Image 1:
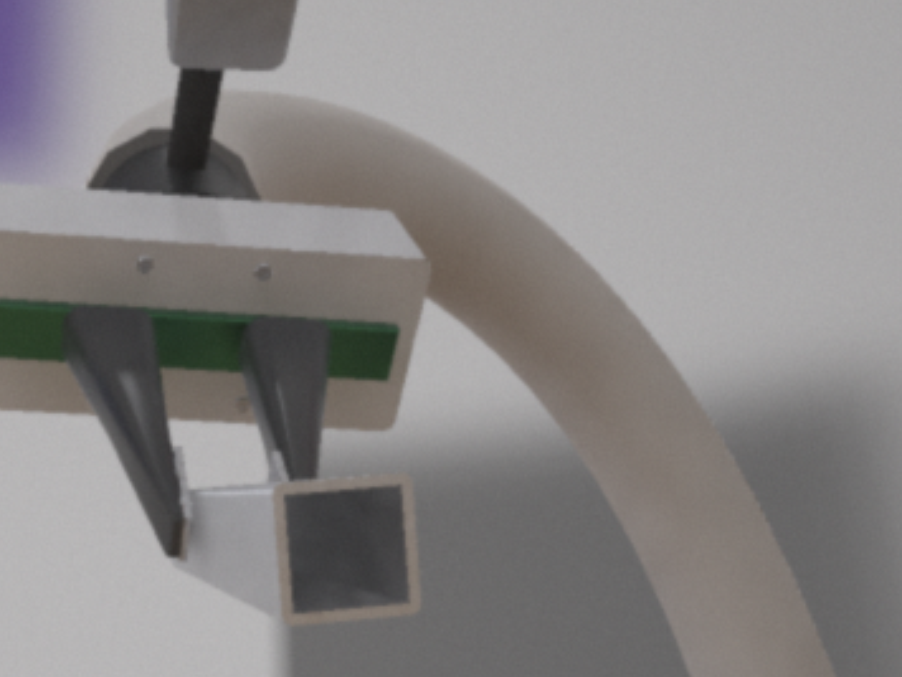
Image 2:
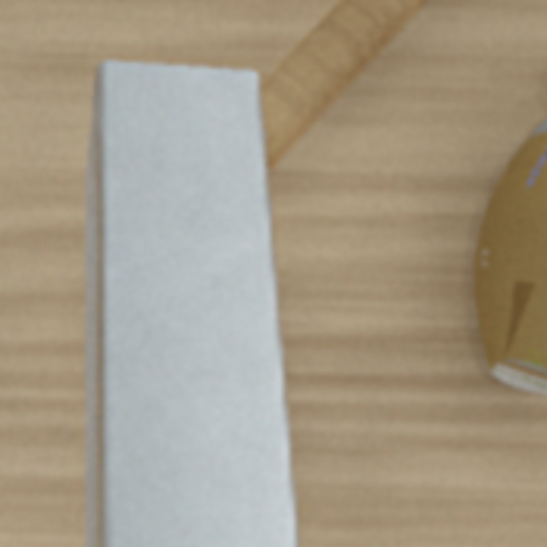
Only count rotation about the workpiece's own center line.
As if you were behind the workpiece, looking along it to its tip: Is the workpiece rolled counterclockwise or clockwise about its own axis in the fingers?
Clockwise
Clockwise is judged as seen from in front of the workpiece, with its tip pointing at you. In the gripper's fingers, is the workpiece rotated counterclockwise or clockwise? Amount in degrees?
Counterclockwise, 7.8 degrees
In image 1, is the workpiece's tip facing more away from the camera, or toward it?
Toward
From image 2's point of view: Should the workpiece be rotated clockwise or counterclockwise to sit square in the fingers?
Counterclockwise
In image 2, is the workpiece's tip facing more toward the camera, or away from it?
Away
